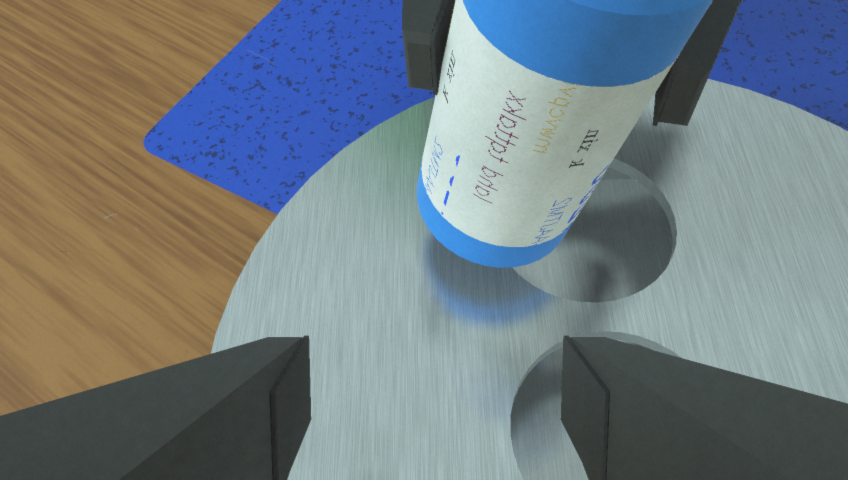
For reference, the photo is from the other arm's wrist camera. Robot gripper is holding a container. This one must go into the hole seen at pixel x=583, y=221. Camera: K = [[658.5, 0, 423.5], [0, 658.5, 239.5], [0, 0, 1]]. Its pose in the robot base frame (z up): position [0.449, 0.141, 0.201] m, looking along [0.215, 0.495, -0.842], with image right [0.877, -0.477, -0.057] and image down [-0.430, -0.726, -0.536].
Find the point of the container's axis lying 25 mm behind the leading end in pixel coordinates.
(514, 149)
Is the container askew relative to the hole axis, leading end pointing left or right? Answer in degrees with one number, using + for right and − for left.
-11
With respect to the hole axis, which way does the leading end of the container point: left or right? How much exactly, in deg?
11° left
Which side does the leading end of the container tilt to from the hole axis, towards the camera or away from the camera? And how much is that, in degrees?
1° away
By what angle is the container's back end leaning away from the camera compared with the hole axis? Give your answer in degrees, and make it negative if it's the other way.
-1
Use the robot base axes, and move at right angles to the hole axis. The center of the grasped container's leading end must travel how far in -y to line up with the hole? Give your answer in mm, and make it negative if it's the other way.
13.8
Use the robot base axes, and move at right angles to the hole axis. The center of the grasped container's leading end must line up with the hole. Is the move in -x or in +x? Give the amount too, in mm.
24.0 mm +x
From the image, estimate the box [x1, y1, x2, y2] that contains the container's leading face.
[423, 144, 562, 264]
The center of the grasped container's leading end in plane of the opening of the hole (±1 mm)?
No
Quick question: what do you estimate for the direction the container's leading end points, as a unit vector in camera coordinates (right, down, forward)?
[-0.13, 0.49, 0.86]
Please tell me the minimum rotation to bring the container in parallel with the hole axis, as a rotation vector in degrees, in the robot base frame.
[-8, -8, 0]
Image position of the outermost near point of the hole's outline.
(574, 300)
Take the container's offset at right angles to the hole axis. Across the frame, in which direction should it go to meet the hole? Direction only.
right
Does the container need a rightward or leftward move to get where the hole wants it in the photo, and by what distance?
Rightward, 27.1 mm
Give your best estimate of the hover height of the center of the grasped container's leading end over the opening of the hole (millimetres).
11.2
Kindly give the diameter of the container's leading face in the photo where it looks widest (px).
142
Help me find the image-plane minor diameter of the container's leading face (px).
116
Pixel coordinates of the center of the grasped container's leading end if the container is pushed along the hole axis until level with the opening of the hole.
(491, 222)
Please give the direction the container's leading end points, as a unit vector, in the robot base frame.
[-0.14, 0.13, -0.98]
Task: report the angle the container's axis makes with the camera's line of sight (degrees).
35
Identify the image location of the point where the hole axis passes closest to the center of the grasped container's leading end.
(589, 200)
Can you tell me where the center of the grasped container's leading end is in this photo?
(493, 201)
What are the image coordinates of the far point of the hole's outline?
(591, 153)
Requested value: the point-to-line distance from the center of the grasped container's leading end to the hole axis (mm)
27.6
